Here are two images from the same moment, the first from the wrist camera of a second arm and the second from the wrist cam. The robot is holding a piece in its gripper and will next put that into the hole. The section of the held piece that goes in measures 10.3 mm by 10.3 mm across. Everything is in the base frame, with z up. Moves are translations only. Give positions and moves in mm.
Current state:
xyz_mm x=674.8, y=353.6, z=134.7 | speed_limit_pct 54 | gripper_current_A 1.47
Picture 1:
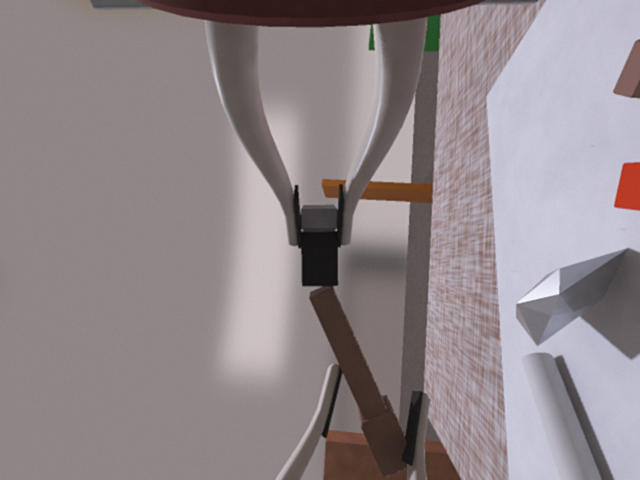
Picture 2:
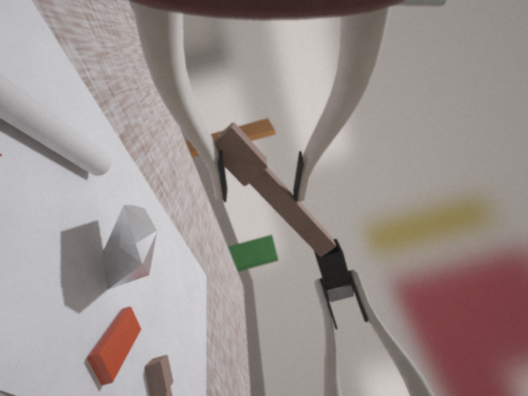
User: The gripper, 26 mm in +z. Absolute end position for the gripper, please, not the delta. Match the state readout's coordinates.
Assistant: x=674.8, y=353.6, z=160.7
